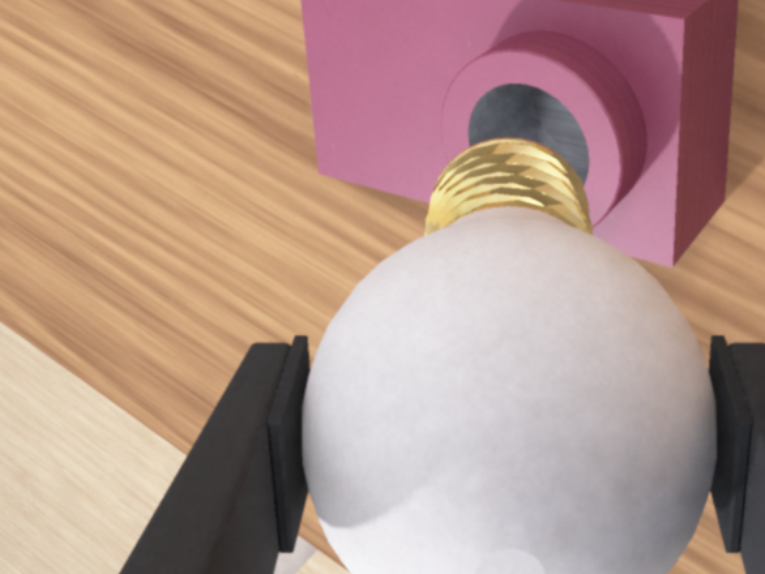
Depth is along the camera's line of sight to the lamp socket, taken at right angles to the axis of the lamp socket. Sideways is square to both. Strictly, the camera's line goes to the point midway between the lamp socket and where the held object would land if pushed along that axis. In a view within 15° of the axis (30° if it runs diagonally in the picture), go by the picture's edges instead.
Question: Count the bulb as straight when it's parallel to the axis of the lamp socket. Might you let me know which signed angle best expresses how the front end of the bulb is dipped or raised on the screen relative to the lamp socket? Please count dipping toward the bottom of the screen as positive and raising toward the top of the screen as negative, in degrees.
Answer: -19.1°
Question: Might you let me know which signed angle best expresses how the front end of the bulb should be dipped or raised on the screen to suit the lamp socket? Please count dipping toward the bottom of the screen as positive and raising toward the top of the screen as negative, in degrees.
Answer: +19.1°
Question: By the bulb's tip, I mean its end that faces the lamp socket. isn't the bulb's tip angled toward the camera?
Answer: no
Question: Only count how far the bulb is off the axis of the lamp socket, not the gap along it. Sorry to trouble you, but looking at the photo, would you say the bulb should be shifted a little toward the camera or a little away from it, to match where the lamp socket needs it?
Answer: away
